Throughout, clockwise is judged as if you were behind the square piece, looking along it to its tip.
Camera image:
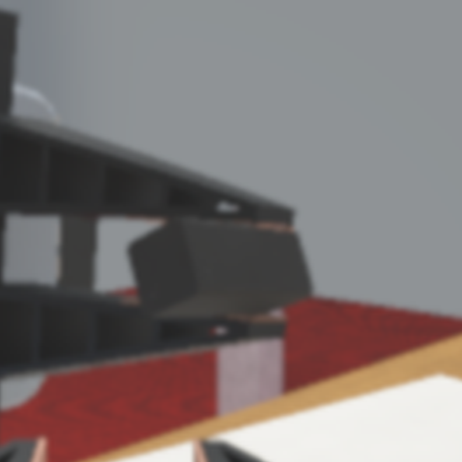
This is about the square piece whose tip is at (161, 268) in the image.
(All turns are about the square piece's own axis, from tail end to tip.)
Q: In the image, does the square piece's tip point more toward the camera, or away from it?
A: toward
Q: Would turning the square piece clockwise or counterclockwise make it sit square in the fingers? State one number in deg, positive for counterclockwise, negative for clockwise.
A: 24
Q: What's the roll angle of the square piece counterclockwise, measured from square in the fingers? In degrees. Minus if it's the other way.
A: -24
